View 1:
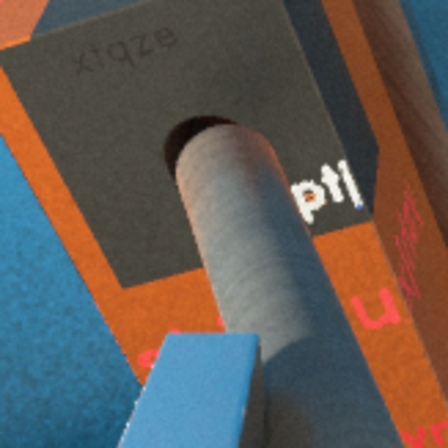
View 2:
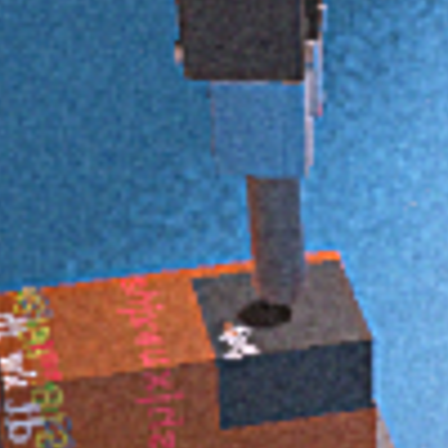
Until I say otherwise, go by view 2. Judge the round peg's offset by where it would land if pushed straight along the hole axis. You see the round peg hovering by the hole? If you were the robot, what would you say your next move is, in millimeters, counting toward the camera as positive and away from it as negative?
-3.4 mm

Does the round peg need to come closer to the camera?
No.

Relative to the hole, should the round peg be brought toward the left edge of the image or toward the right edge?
It should be brought toward the left edge.

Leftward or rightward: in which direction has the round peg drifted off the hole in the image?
Rightward

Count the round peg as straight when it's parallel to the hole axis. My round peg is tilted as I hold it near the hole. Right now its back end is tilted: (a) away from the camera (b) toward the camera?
b
